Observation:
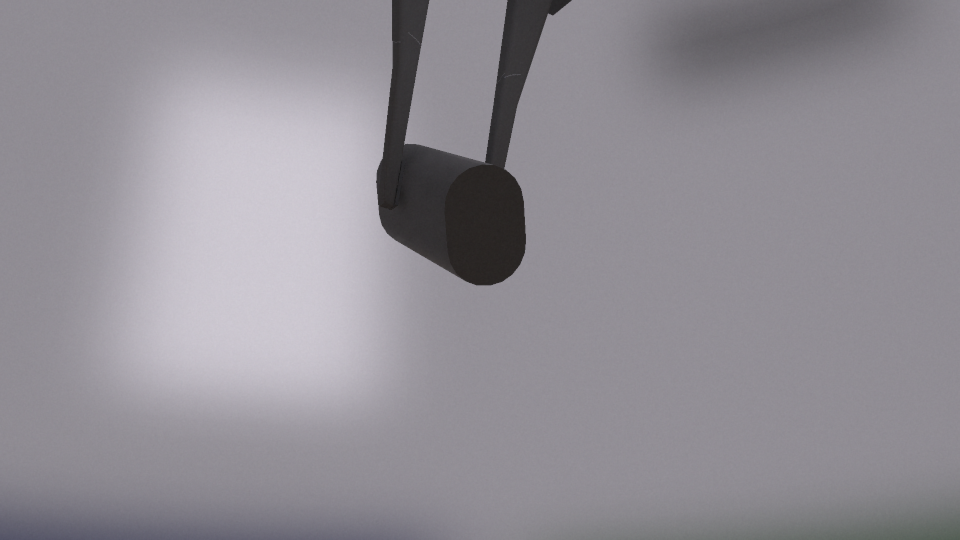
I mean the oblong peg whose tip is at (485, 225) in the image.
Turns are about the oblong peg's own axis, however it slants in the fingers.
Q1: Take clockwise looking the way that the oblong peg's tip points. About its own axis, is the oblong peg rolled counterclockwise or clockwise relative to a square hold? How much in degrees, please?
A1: clockwise, 23 deg
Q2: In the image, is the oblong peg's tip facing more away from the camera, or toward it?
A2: toward
